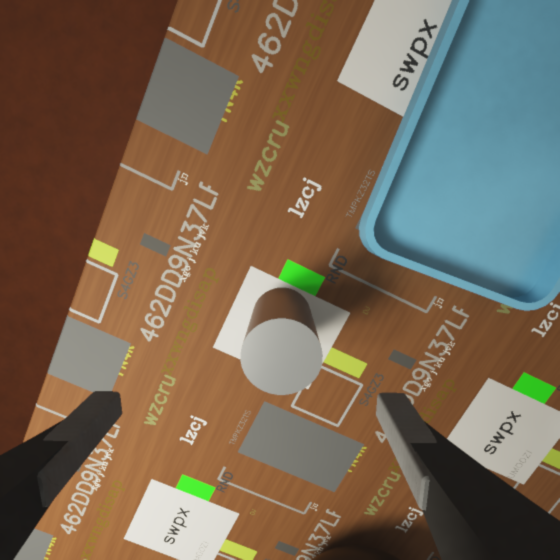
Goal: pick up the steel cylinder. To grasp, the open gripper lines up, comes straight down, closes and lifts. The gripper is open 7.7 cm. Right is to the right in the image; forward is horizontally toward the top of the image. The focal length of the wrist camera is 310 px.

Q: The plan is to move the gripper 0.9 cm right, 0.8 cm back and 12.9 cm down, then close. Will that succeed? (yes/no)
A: no

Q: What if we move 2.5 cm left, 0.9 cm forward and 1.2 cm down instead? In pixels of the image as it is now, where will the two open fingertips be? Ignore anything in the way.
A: [63, 357] and [292, 358]

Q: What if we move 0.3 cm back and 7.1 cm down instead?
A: [190, 328] and [336, 329]
